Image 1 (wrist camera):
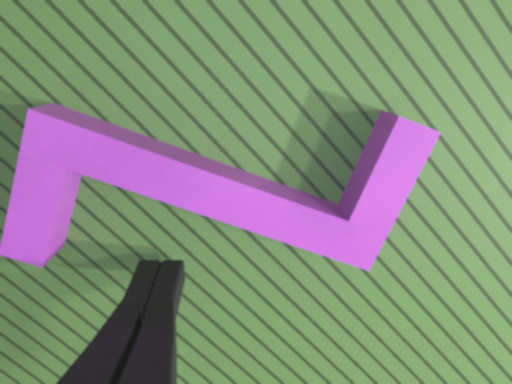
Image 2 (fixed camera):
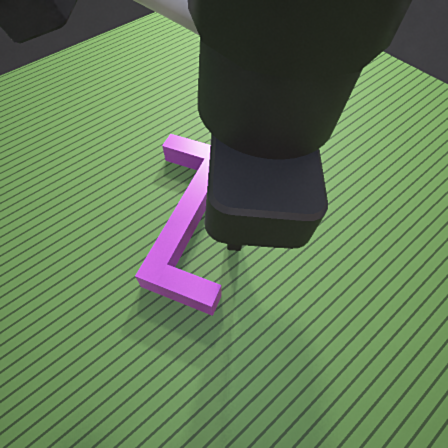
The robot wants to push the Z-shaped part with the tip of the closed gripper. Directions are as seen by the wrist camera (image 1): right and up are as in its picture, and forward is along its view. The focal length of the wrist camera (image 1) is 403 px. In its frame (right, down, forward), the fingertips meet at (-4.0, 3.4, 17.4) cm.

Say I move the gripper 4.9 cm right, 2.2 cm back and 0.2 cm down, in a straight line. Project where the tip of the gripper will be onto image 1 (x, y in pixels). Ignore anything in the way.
(278, 287)

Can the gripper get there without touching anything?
Yes.
